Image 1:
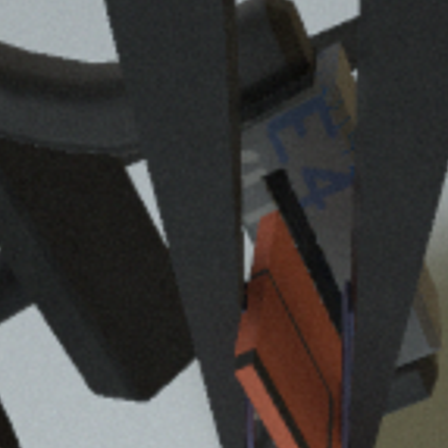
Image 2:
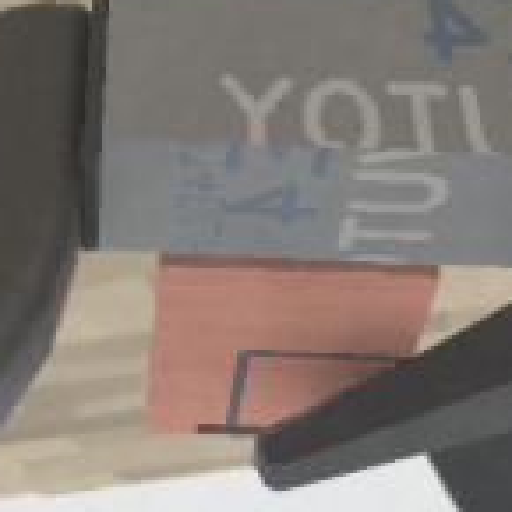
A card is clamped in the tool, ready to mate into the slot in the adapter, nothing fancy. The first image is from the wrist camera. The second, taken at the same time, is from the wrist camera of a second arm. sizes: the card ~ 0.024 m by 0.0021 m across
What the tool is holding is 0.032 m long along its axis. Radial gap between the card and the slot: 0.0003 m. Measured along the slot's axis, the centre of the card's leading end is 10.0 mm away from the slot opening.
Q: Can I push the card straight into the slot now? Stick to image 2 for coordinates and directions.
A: Yes. It's lined up and straight, so slide it straight in.
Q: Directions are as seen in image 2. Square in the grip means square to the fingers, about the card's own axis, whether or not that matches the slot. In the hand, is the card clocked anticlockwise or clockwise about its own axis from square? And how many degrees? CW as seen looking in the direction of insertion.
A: Anticlockwise, 26 degrees
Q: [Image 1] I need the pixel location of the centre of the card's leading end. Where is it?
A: (315, 308)
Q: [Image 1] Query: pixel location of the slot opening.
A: (317, 268)
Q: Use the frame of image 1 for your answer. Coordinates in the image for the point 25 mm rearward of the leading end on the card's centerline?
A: (305, 429)
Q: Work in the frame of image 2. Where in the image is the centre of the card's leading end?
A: (299, 259)
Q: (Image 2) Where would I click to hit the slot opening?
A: (315, 194)
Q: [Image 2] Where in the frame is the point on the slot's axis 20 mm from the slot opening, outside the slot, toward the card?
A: (288, 318)
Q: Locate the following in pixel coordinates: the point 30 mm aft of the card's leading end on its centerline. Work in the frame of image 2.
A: (265, 417)
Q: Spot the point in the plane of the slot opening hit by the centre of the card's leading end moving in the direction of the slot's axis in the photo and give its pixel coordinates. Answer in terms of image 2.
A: (313, 194)
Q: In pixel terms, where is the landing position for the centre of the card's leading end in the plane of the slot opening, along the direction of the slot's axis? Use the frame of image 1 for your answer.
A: (318, 269)
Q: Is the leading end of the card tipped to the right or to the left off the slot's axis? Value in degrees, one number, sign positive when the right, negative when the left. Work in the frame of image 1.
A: 0
